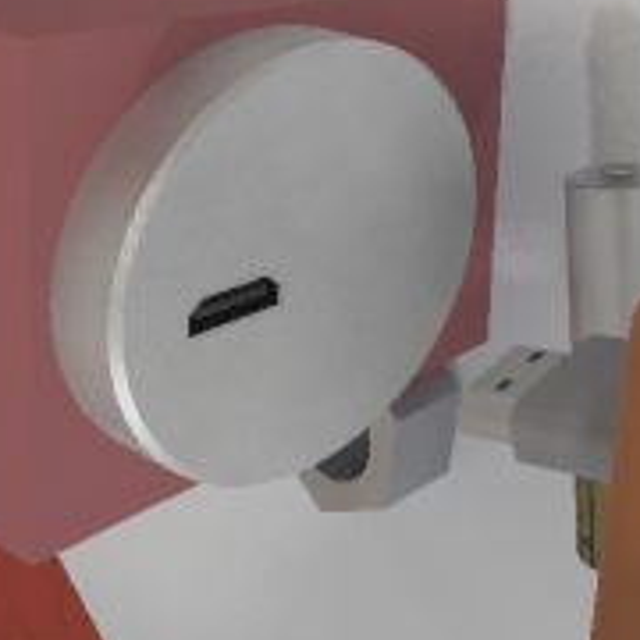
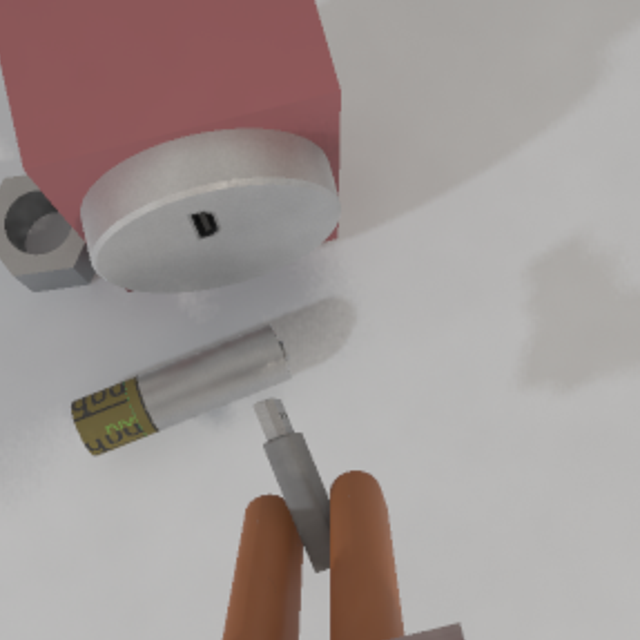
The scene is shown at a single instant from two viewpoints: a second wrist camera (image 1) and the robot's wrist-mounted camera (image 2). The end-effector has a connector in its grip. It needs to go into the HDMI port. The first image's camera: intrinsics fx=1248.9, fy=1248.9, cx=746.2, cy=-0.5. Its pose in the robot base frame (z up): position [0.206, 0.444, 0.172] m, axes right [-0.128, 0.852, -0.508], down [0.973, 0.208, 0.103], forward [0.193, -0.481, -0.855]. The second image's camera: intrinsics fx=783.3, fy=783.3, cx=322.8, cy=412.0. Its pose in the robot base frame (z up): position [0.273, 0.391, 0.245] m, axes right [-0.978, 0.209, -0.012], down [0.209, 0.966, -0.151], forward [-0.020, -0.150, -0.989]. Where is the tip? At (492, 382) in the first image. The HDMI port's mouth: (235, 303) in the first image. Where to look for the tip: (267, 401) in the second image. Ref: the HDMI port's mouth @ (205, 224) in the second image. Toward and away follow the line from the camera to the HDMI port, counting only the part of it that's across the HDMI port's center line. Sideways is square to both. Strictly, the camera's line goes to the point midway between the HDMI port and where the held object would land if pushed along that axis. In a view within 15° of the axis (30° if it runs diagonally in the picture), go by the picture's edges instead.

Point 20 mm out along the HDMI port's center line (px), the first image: (338, 347)
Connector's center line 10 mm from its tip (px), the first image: (564, 396)
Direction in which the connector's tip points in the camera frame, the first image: [-0.90, -0.02, 0.44]
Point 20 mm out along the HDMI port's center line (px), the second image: (225, 302)
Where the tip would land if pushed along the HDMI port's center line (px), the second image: (221, 220)
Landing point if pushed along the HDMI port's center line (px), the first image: (235, 276)

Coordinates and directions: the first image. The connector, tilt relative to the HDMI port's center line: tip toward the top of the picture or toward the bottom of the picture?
Down

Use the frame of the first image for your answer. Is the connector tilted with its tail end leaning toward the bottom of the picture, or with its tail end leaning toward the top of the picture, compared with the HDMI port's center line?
Up

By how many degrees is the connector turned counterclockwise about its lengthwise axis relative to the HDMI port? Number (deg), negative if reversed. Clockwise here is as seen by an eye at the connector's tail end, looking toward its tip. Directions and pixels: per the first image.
9

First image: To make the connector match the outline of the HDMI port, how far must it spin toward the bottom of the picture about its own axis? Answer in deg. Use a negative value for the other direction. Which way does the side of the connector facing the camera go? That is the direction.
-9

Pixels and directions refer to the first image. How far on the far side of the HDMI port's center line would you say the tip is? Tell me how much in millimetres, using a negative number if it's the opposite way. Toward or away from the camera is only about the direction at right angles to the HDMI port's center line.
-2.2

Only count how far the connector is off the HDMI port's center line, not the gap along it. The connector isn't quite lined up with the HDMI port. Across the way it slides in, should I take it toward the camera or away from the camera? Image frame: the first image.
away

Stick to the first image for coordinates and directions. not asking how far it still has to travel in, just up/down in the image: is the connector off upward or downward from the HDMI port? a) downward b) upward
b

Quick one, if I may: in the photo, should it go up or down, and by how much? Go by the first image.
Down, 3.2 mm

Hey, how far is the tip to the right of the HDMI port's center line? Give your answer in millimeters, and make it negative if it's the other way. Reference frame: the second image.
3.9

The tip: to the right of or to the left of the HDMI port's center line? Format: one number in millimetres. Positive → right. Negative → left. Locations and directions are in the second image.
3.9
